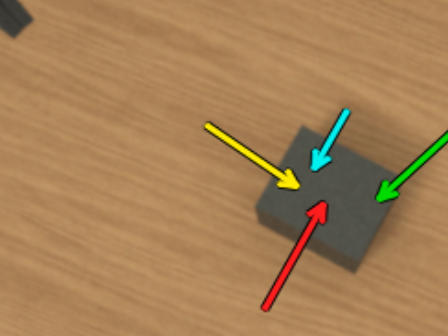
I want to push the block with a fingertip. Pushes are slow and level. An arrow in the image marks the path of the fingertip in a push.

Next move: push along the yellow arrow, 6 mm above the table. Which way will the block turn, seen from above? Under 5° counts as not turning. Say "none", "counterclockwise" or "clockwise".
none
